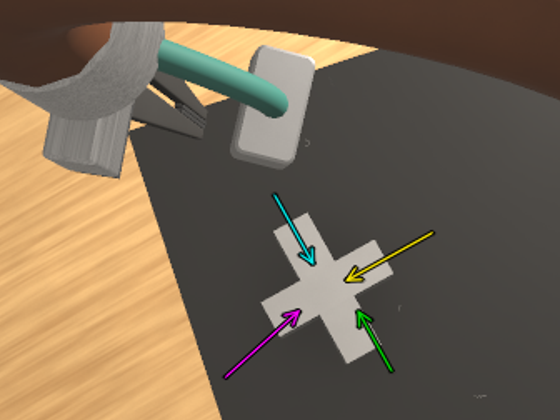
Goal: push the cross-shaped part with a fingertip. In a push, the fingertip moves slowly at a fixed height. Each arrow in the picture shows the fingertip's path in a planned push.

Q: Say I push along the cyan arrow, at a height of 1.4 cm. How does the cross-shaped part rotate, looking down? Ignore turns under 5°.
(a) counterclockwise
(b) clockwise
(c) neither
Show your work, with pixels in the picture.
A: The push goes from [274, 195] to [312, 263].
In the picture, it goes mostly down.
The center of mass is at [326, 290].
The push's line passes through the center of mass.
Pushing down, through the center of mass, slides it with almost no turn.
Answer: c
